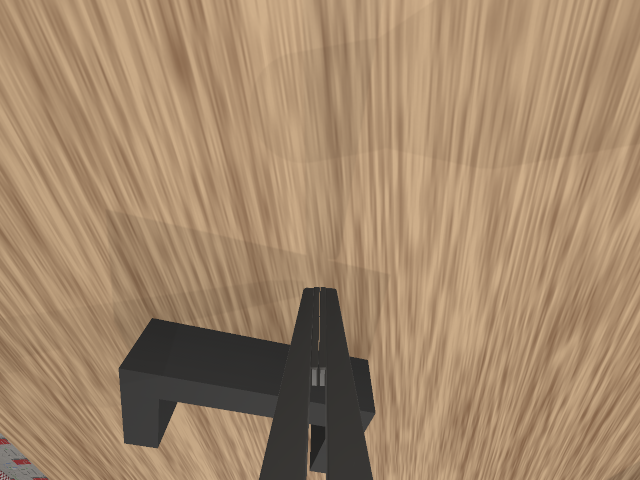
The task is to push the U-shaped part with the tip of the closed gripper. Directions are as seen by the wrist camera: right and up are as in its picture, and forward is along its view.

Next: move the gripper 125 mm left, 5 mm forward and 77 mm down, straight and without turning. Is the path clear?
No
